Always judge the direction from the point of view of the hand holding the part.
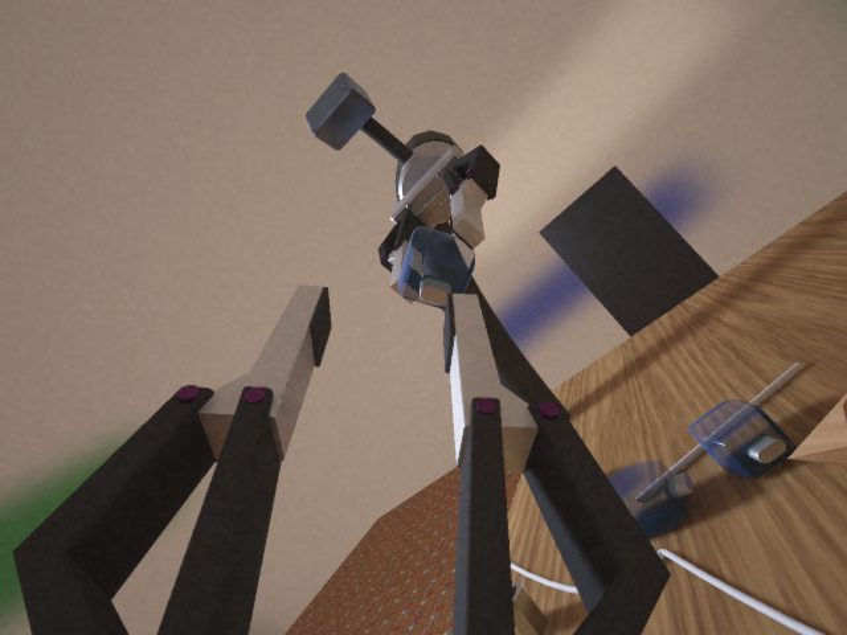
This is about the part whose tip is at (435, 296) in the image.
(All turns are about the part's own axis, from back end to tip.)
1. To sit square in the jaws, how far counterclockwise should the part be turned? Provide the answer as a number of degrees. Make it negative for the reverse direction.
26
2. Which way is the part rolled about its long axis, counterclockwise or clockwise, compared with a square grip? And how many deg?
clockwise, 26°
